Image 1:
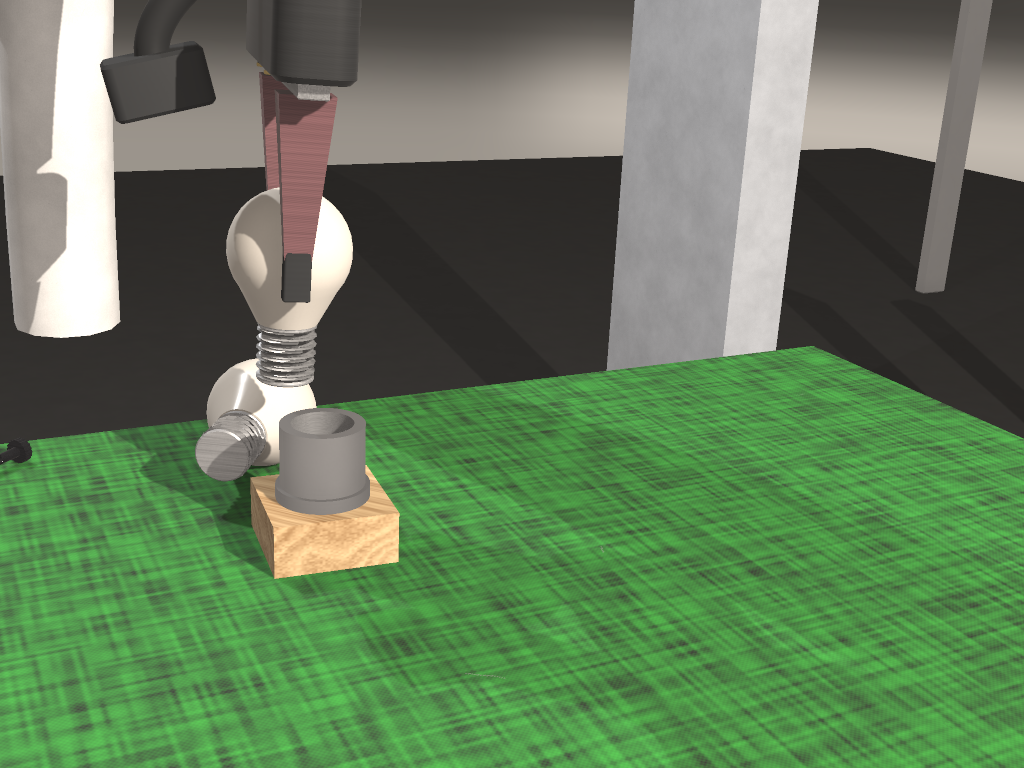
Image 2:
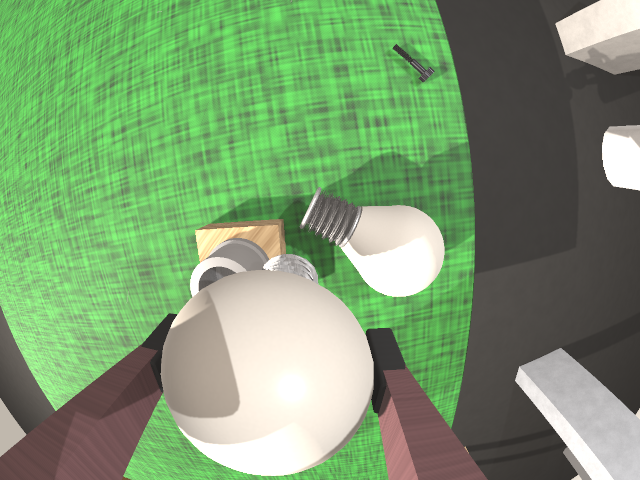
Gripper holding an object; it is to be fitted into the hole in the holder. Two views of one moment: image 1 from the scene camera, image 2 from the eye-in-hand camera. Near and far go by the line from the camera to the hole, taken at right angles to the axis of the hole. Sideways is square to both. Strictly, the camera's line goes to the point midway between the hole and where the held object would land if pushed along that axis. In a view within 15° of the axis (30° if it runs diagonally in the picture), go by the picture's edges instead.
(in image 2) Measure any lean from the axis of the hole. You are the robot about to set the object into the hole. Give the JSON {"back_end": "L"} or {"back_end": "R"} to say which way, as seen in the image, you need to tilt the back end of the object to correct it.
{"back_end": "L"}
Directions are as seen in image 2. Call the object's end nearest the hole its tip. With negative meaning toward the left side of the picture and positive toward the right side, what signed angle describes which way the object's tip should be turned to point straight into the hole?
+2°
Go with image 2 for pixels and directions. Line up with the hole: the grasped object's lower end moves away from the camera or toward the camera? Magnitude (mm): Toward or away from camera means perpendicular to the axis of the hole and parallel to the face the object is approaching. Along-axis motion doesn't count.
Away, 27.4 mm
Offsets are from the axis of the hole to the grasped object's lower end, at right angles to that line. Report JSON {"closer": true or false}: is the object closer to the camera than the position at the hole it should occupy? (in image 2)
{"closer": true}
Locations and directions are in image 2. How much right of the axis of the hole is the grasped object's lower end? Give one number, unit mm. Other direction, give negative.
24.2
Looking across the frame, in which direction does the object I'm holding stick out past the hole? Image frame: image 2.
To the right.
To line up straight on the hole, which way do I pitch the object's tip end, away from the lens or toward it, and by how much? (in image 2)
Away from the lens, 2°
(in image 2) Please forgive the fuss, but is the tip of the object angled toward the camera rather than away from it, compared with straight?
Yes
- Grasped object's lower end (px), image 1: (285, 378)
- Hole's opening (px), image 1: (322, 422)
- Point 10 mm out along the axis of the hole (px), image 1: (322, 400)
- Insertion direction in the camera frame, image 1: [-0.05, 0.94, 0.33]
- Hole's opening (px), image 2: (222, 291)
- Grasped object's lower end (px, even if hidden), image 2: (289, 280)
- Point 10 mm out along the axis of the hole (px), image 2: (215, 300)
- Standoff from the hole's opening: 8.2 mm
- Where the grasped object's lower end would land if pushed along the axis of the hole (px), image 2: (291, 273)
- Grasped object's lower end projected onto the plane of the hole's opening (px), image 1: (285, 396)
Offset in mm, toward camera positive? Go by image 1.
-33.0 mm
